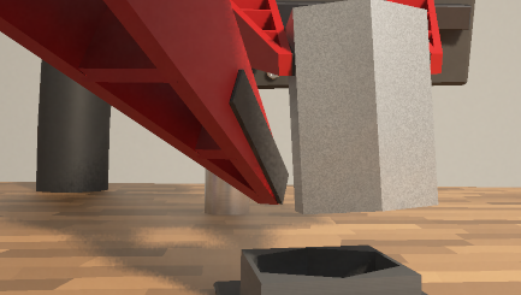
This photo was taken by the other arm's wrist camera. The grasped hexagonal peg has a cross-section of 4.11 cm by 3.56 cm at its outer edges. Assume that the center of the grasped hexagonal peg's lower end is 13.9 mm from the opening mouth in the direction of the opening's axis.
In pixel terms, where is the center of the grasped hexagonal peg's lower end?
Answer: (364, 208)

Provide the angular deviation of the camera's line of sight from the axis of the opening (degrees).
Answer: 79°

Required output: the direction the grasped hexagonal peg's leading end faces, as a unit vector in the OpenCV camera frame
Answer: [0.06, 1.00, -0.03]

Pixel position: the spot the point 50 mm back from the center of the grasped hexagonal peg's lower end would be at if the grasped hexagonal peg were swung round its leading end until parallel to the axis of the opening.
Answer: (369, 24)

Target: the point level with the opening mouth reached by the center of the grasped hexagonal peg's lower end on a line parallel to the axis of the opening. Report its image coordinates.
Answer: (363, 258)

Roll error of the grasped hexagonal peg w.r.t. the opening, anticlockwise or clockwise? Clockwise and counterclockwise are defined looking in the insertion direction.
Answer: Clockwise

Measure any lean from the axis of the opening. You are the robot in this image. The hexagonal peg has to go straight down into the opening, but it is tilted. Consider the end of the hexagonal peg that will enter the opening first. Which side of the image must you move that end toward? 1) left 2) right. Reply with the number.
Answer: 1

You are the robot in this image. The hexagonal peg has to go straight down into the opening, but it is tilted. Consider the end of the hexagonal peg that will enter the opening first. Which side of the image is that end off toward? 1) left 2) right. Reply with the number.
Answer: 2

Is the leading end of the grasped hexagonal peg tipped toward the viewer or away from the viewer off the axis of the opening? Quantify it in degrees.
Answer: Toward, 4°

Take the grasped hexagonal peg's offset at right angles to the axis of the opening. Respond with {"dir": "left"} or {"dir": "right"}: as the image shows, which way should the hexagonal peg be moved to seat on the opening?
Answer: {"dir": "left"}

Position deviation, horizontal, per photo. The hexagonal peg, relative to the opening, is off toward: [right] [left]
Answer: Right

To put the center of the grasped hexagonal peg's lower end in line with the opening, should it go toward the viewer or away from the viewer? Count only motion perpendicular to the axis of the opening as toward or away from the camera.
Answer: Toward
